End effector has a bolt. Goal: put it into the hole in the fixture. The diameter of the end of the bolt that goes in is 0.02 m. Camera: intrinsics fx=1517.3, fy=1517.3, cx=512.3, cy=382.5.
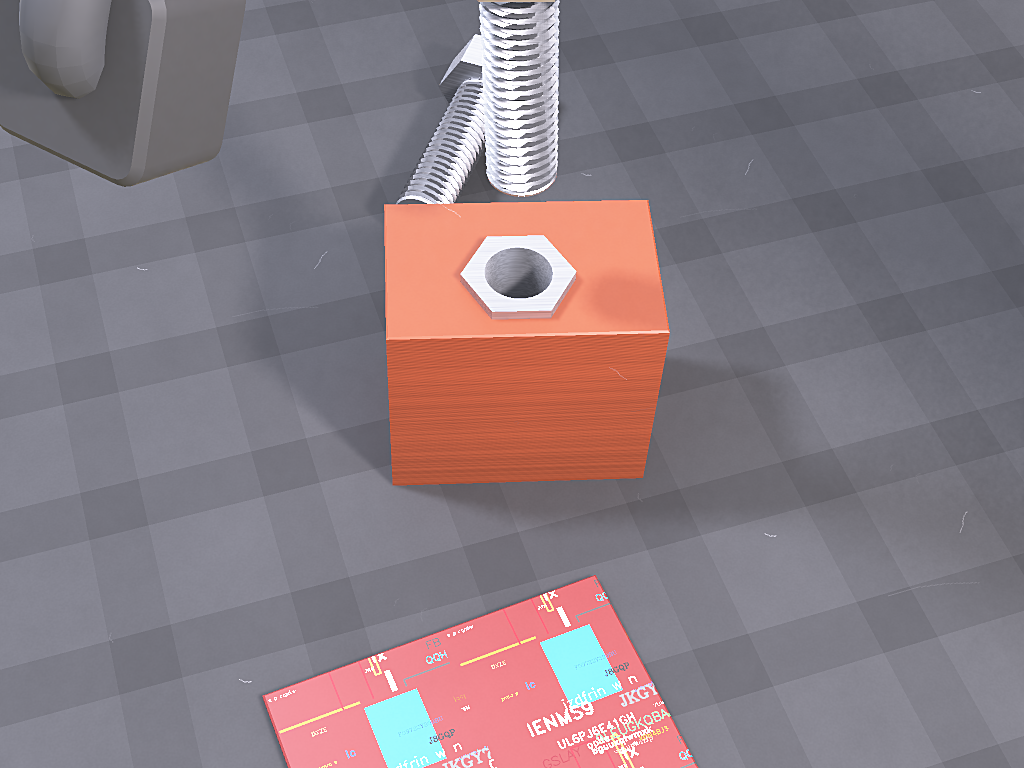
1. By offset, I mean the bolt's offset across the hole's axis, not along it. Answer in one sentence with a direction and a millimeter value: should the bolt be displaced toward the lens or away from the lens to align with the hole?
It should be displaced 1 mm toward the lens.
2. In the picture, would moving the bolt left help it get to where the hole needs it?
No
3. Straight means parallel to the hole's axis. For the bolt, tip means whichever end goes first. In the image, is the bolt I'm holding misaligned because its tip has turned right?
Yes
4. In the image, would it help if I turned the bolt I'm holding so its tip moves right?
No
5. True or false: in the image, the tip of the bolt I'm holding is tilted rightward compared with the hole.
True
